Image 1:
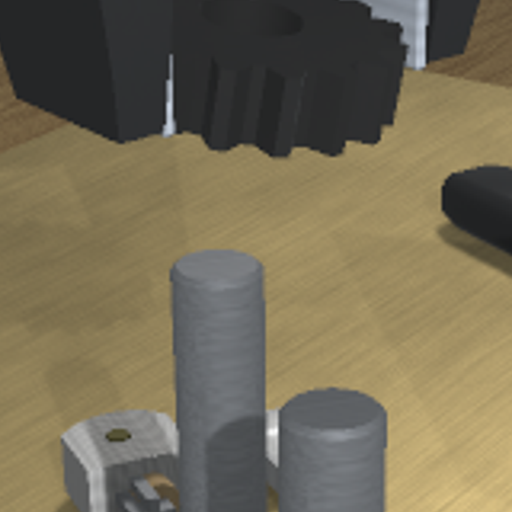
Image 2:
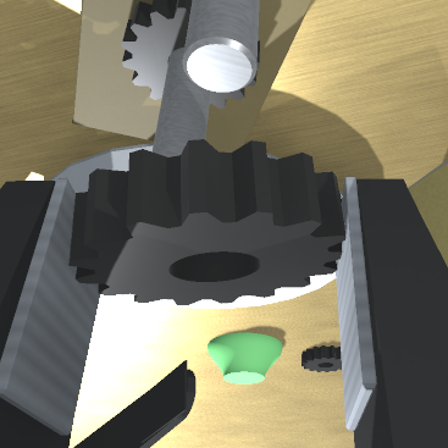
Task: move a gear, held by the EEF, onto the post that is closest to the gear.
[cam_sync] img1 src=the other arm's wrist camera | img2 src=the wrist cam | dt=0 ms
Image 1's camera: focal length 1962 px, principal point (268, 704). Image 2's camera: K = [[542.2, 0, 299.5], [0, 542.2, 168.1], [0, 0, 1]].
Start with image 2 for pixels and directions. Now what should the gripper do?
Swing the gear's rear end 7 degrees left and 8 degrees toward the camera, pivoting on its leading end. Move the gear 0.9 mm left and 4.4 mm toward the camera. Then guide it straight on.
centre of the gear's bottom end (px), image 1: (239, 92)
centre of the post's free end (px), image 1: (216, 264)
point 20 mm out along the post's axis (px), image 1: (211, 76)
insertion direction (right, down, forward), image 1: [0.01, 0.82, 0.57]
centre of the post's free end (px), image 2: (219, 69)
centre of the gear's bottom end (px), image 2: (213, 207)
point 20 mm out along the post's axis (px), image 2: (207, 189)
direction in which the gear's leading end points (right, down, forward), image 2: [-0.11, -0.87, 0.47]
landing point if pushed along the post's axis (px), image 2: (223, 92)
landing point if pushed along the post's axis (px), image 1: (243, 277)
